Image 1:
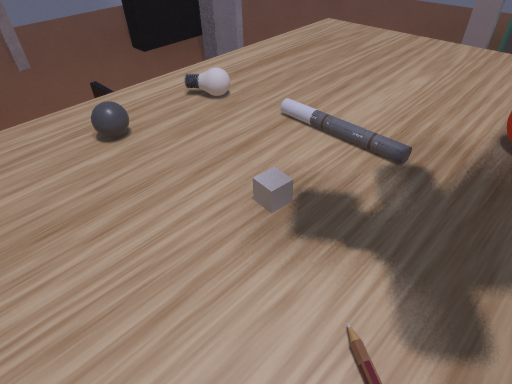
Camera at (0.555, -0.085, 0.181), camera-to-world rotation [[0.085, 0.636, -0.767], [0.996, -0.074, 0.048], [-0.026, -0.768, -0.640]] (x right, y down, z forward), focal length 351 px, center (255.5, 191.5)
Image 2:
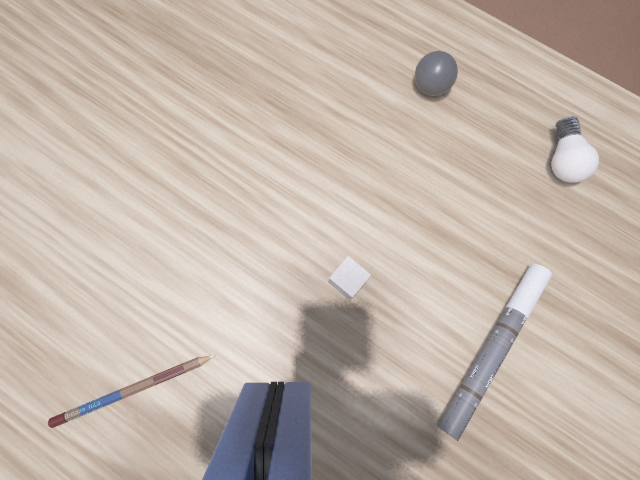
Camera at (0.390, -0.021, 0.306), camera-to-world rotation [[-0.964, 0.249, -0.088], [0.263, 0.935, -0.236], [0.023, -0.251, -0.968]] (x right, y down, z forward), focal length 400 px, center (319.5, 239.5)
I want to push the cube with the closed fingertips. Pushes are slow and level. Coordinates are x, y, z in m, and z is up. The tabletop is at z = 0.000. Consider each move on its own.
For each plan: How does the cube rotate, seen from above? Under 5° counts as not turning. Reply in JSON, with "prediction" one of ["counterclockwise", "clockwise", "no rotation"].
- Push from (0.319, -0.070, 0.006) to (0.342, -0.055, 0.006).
{"prediction": "clockwise"}
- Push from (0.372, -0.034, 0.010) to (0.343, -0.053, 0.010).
{"prediction": "counterclockwise"}
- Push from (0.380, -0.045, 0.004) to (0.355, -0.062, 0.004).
{"prediction": "clockwise"}
